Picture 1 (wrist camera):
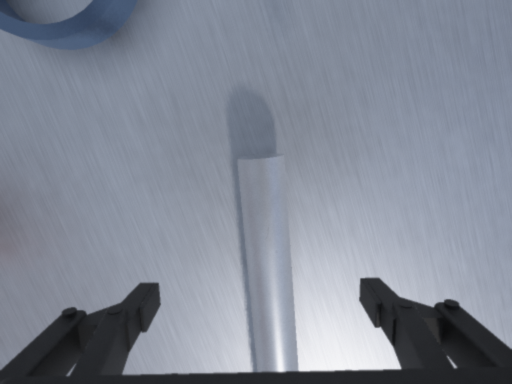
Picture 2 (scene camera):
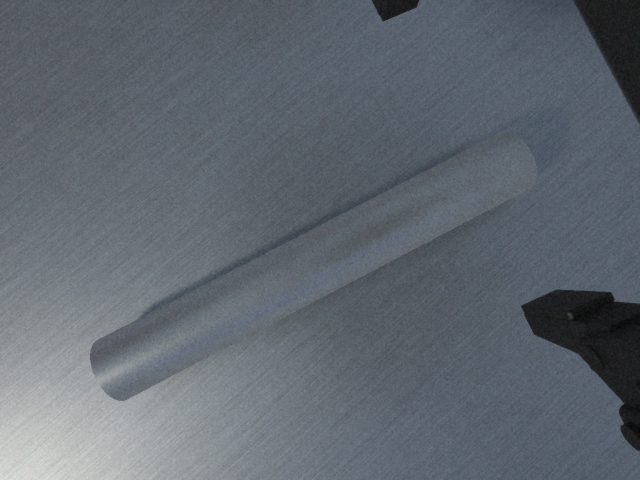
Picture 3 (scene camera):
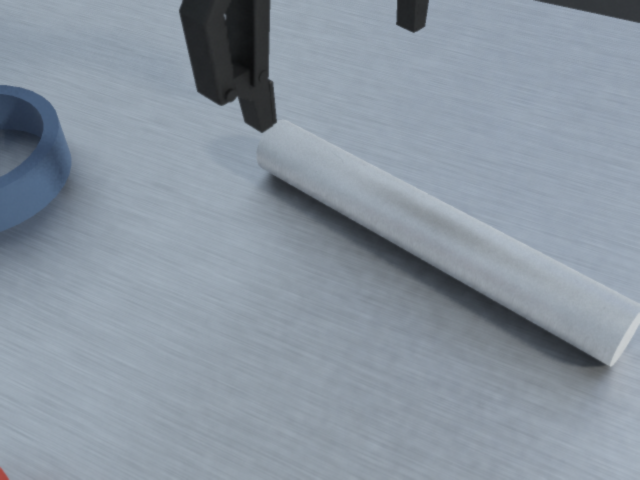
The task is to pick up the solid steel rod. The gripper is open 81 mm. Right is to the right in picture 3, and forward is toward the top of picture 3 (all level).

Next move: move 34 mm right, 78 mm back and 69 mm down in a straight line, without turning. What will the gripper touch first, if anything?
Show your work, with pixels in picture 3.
Path of the gripper's tip: (340, 71) to (431, 327)
Height above the table: 81 mm to 11 mm
After 88 mm, a finger hits the solid steel rod at (483, 225).
Answer: The solid steel rod
